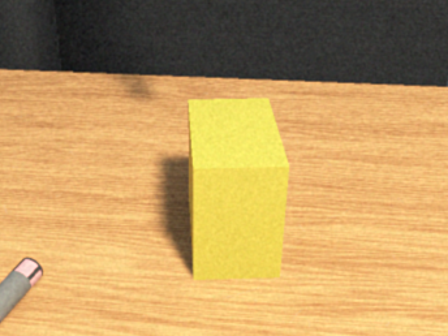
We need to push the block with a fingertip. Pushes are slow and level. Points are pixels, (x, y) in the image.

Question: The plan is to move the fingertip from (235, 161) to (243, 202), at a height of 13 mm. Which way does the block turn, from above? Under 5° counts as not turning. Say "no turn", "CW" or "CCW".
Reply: CW
